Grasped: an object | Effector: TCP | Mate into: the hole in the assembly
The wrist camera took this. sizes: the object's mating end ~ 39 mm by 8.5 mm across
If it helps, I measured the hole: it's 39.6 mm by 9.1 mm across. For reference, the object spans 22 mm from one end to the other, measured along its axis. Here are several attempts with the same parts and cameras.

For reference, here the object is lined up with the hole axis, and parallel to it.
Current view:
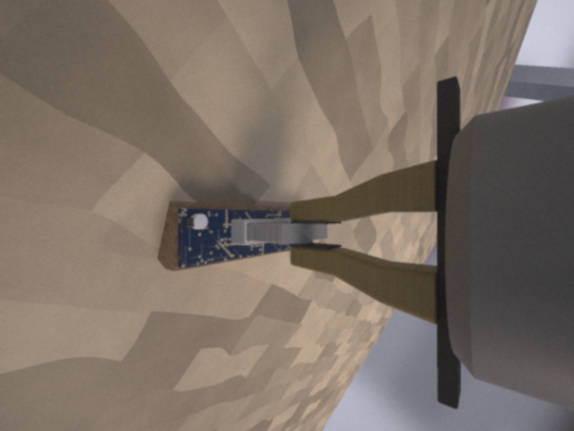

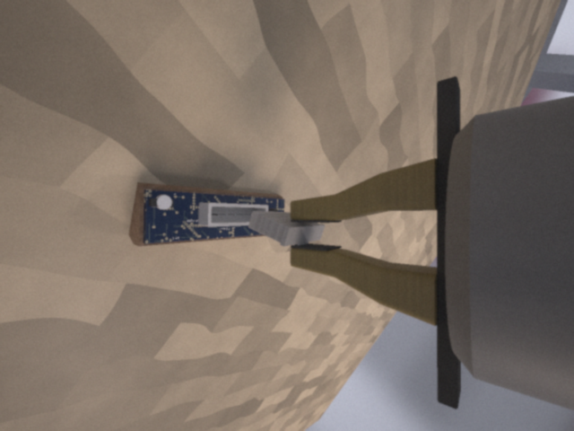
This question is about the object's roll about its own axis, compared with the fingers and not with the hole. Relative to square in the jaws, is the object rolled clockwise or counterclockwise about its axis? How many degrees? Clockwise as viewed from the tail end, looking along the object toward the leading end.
0.5 degrees clockwise

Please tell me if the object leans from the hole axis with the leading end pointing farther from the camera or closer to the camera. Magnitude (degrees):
12.3 degrees closer

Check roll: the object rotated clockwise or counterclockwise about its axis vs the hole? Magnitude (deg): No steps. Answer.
2.7 degrees clockwise

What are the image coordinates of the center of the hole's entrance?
[241, 214]

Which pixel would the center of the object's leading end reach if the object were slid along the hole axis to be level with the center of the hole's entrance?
[247, 216]

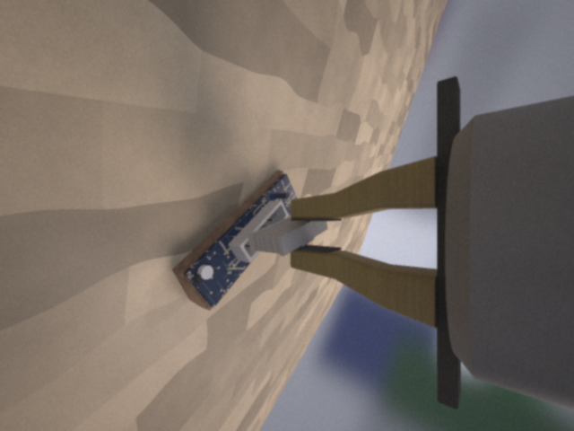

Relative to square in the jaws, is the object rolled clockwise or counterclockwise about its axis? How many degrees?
14.9 degrees counterclockwise

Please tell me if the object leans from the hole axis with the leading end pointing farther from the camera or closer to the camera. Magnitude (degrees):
0.0 degrees

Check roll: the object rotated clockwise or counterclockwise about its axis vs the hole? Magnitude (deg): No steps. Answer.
22.2 degrees clockwise

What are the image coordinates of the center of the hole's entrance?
[266, 229]

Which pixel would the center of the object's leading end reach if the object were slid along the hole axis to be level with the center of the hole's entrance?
[261, 230]

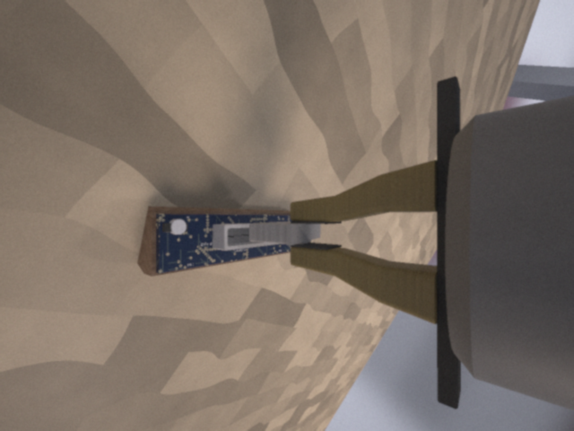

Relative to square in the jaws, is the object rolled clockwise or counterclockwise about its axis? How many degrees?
0.1 degrees counterclockwise

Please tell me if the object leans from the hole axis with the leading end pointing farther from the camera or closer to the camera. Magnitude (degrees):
14.0 degrees closer

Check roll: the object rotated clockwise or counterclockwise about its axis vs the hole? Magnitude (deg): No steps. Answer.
0.3 degrees counterclockwise

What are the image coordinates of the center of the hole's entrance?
[256, 235]

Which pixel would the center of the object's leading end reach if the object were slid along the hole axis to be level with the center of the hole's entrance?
[259, 229]

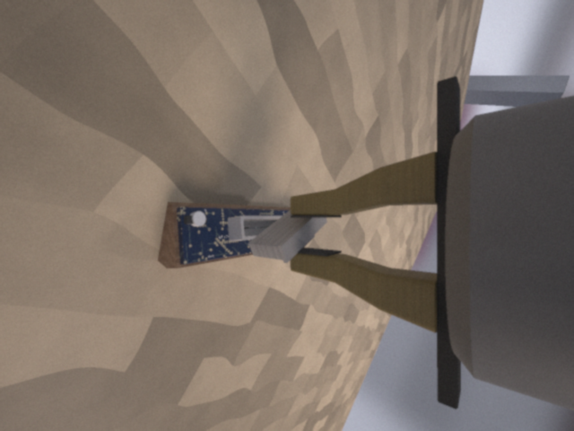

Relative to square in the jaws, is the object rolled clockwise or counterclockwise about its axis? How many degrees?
26.3 degrees counterclockwise

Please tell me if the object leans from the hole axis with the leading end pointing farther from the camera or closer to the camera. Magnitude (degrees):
3.2 degrees farther

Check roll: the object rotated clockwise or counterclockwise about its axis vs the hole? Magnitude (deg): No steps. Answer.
26.3 degrees counterclockwise

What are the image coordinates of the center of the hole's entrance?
[268, 226]

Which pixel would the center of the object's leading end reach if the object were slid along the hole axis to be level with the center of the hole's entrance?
[265, 231]

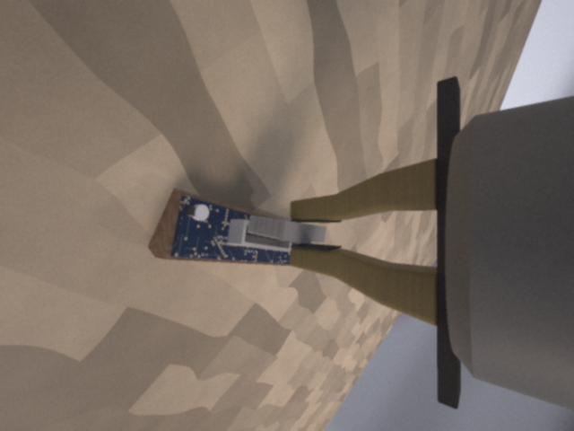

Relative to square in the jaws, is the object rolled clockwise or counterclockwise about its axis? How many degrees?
6.0 degrees clockwise

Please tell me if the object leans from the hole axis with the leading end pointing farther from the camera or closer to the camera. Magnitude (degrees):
0.2 degrees farther

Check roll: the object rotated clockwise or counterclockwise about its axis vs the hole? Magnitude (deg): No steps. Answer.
5.0 degrees counterclockwise

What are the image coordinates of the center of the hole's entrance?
[270, 237]

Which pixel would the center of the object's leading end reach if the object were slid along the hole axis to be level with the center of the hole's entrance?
[272, 226]

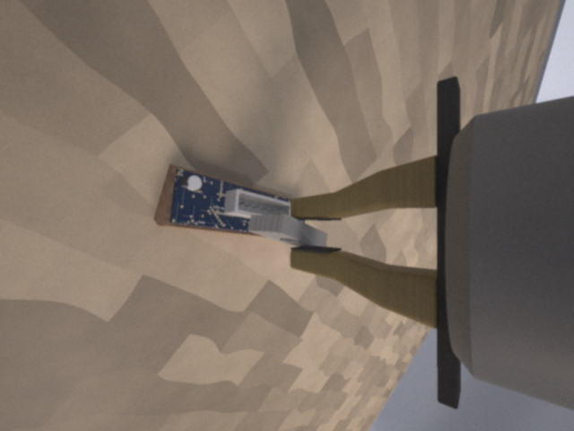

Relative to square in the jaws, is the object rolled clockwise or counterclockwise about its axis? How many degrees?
16.4 degrees clockwise

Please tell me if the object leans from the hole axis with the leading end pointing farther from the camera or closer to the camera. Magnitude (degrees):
4.1 degrees closer

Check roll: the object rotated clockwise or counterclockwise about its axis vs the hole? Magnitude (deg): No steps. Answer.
8.0 degrees clockwise

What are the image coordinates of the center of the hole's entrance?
[266, 207]

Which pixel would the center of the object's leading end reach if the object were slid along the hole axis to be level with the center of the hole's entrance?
[265, 231]

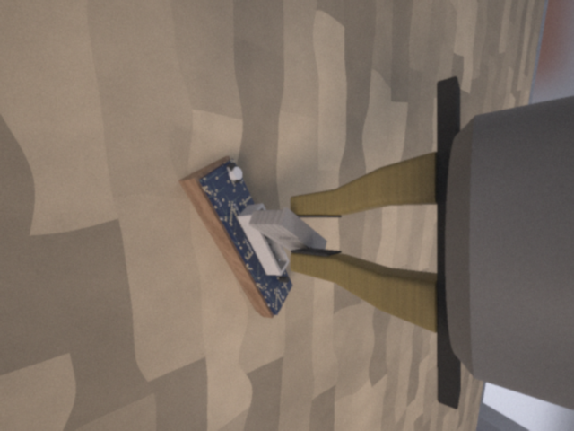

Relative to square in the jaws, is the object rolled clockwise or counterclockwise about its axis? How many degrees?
26.3 degrees clockwise

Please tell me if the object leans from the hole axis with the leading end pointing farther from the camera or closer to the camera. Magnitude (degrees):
6.9 degrees farther

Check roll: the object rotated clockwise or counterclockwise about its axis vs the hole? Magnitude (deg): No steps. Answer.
30.6 degrees counterclockwise

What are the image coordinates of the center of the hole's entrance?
[272, 240]

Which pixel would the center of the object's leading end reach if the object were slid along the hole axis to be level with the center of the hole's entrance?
[268, 232]
